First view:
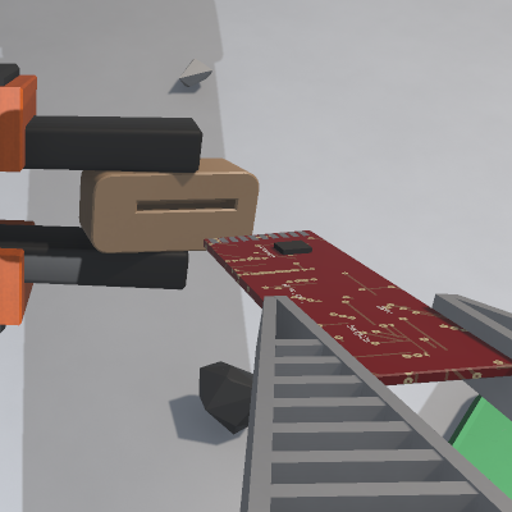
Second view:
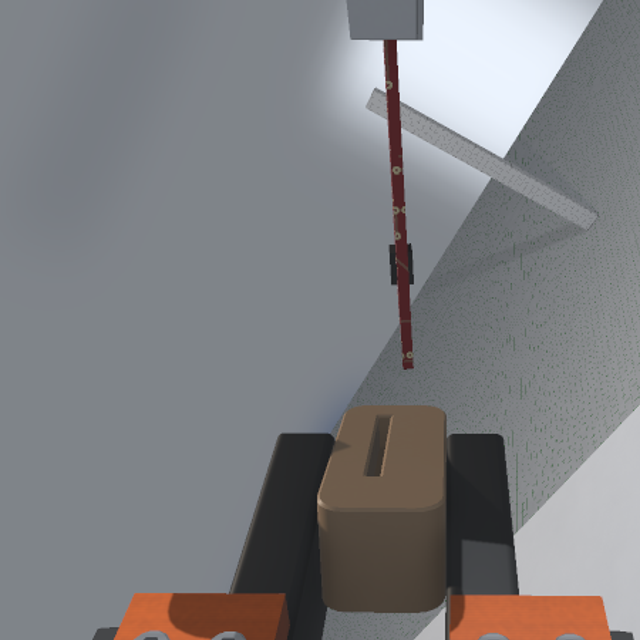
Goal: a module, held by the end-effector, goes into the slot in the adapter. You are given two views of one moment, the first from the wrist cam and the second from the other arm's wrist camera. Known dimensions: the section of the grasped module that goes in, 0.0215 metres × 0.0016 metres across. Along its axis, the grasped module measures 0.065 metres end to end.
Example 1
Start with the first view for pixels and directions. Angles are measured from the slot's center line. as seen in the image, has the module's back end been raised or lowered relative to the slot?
it's been raised.

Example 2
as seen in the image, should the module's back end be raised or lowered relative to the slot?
it should be lowered.

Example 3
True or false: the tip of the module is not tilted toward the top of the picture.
True

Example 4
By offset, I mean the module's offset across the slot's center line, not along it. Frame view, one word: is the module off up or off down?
down

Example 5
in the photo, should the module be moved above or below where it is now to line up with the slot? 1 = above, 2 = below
1

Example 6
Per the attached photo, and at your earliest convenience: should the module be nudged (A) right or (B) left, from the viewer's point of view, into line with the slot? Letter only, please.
B

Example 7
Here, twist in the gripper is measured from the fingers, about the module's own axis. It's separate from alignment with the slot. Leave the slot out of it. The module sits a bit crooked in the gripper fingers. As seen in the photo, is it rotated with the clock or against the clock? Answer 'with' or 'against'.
against

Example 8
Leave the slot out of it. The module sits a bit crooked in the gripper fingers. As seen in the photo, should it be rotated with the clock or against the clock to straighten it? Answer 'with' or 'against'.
with

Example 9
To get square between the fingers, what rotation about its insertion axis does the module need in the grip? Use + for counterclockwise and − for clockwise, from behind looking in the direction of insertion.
-4.8°

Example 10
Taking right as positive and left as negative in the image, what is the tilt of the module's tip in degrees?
4.5°

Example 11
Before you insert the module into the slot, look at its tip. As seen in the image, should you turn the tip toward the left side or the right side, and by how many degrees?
The left side, 4.5 degrees

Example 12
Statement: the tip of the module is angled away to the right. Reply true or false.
true

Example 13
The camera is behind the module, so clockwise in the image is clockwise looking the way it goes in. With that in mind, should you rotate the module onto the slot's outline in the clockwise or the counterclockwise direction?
Rotate it in the clockwise direction.
